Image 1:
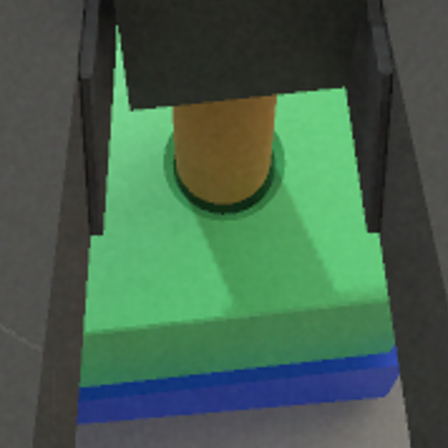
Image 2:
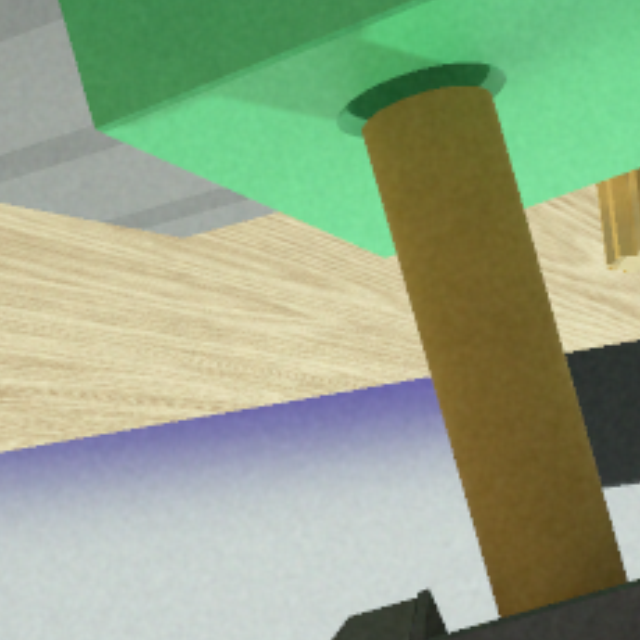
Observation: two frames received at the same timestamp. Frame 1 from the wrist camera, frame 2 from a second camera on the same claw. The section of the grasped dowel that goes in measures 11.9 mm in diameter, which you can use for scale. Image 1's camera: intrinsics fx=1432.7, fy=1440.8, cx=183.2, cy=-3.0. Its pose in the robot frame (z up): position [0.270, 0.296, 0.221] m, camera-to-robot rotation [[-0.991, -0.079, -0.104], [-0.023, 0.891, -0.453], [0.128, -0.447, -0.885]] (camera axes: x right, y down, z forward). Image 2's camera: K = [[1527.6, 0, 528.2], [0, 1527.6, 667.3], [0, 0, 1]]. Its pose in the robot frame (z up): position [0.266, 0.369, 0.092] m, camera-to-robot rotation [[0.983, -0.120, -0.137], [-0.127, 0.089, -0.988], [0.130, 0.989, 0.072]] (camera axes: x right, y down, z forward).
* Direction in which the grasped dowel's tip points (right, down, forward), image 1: [0.02, 0.44, 0.90]
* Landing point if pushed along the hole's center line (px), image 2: (423, 101)
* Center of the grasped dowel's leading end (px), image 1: (223, 158)
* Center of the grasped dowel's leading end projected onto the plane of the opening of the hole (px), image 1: (222, 161)

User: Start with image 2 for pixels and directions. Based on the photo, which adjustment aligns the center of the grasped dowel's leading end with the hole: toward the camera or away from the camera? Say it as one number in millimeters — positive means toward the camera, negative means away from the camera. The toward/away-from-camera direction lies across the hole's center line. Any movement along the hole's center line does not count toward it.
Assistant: 0.0
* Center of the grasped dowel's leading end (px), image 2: (427, 115)
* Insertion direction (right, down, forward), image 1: [0.02, 0.44, 0.90]
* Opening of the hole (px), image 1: (224, 161)
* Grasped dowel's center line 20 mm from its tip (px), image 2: (489, 335)
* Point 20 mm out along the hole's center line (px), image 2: (482, 322)
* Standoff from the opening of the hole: 1.3 mm
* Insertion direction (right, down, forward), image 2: [-0.27, -0.96, -0.03]
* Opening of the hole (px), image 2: (421, 101)
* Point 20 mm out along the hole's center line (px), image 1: (226, 102)
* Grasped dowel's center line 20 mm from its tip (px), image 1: (223, 97)
